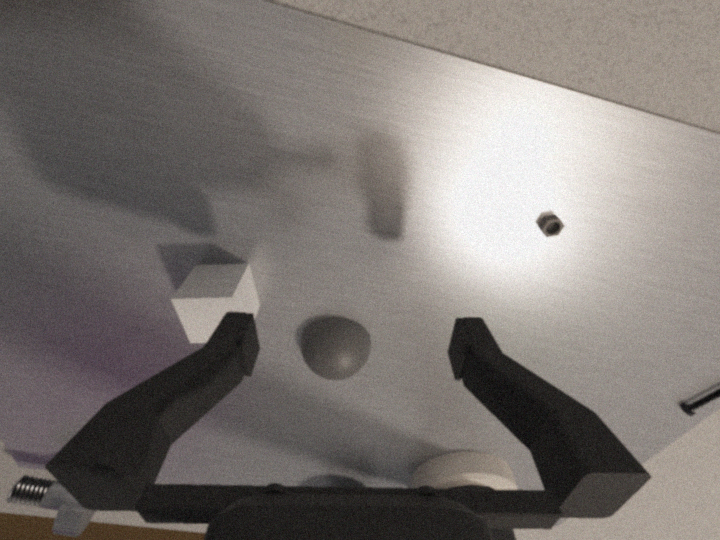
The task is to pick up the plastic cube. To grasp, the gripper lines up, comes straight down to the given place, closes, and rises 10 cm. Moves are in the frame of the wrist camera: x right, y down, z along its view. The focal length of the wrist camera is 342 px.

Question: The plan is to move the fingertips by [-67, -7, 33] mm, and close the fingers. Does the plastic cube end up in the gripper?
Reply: Yes.

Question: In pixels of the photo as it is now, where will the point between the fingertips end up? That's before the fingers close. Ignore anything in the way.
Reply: [220, 306]

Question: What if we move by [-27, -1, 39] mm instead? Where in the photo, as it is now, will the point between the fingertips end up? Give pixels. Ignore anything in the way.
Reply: [304, 317]

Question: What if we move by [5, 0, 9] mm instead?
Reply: [365, 329]
